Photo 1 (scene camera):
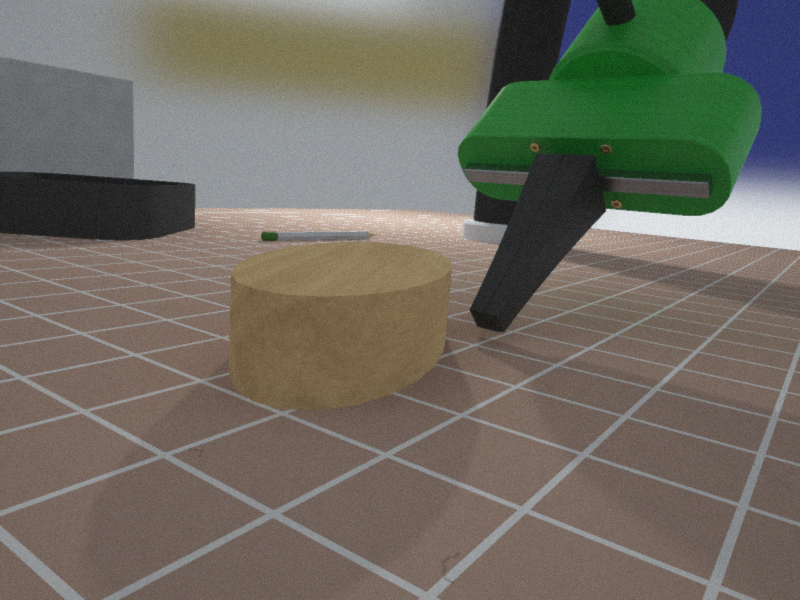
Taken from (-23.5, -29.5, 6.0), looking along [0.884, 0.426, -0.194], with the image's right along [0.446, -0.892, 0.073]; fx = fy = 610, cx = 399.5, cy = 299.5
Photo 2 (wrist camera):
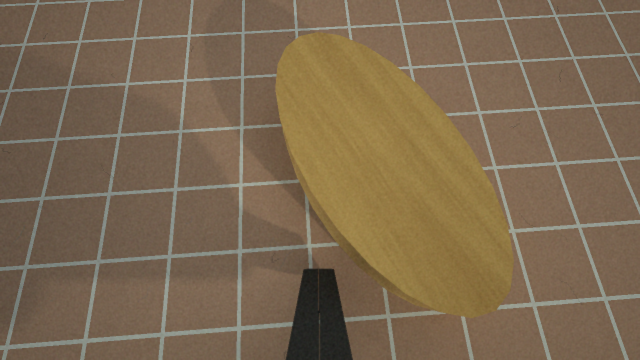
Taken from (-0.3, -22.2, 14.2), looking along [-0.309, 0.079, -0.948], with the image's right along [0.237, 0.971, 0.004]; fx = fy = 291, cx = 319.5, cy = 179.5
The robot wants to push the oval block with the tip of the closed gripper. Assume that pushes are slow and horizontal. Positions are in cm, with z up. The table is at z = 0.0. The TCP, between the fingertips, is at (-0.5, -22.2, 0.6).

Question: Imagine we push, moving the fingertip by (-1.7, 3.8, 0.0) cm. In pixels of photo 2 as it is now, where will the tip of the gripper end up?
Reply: (387, 217)

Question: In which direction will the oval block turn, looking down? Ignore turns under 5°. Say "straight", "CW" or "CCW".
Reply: CCW
